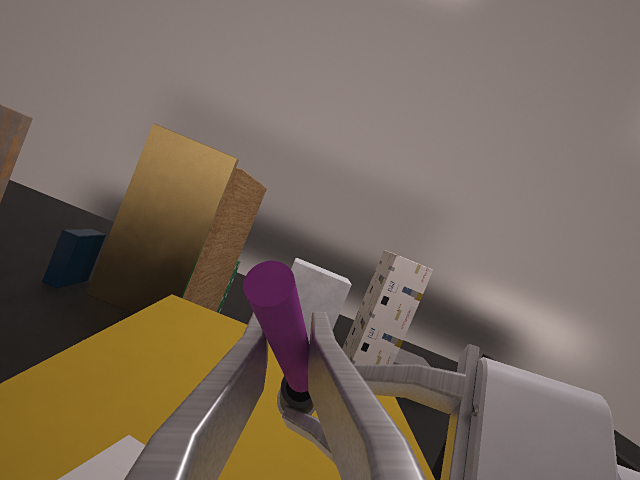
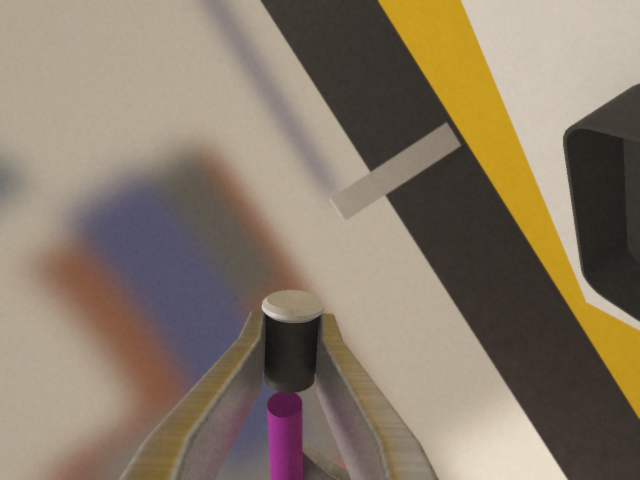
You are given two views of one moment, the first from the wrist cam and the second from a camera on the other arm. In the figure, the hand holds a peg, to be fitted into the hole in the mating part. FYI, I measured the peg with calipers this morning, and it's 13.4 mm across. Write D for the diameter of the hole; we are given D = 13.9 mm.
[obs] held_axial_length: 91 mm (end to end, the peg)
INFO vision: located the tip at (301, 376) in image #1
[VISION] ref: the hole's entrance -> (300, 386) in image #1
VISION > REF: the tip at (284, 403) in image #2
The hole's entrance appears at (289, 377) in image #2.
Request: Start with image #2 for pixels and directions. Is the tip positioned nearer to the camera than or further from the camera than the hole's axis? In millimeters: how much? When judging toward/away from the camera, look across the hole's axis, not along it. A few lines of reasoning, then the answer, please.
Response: Image #2: tip at (284, 403), hole at (289, 377)
Image #1: tip at (301, 376), hole at (300, 386)
Let g be the gap along the axis, d the offset away from image #2's camera, and s the offset to the right in image #2
s ≈ -1.3 mm
In image #2 it looks 9.4 mm out along the axis: 0.84 g - 0.54 d = 9.4
In image #1 it looks -0.6 mm across the axis (right is positive): -0.99 d - 0.13 s = -0.6
Solving: g = 11.7 mm, d = 0.8 mm
=> Further, 0.8 mm
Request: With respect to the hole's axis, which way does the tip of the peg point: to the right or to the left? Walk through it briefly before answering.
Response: Tip at (284, 403)
30 mm back along its center line: (286, 460)
If it were straight, that would be at (281, 469)
The difference has a component of 4.3 px to the right
At about 2.48 px/mm, that's 4.3 / 2.48 = 1.7 mm
Its tail end leans asin(1.7 / 30) = 3° that way, so its tip points to the left
=> Left
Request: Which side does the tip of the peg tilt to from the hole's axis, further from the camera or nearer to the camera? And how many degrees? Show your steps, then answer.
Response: Tip at (284, 403)
30 mm back along its center line: (286, 460)
If it were straight, that would be at (281, 469)
The difference has a component of 8.9 px further from the camera
At about 2.0 px/mm, that's 8.9 / 2.0 = 4.4 mm
Its tail end leans asin(4.4 / 30) = 8° that way, so its tip points nearer to the camera
=> Nearer, 8°
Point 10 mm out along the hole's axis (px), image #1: (301, 381)
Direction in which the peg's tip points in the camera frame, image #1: [0.06, 0.57, 0.82]
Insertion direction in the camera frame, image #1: [-0.10, 0.57, 0.81]
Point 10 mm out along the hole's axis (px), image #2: (288, 401)
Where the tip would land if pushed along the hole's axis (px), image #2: (286, 376)
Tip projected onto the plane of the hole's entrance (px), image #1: (300, 383)
